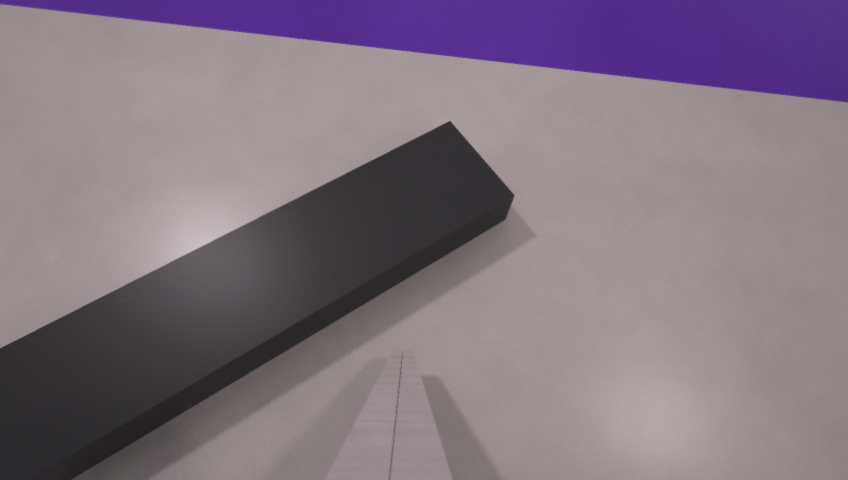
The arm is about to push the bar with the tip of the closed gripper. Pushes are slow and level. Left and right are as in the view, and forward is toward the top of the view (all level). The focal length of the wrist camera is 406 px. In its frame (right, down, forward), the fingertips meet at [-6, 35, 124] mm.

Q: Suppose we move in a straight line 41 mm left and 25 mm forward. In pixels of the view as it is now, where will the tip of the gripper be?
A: [281, 278]

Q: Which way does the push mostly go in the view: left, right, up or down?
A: left

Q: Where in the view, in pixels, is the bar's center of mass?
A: [280, 279]

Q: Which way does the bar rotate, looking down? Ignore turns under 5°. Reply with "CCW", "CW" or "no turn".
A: no turn
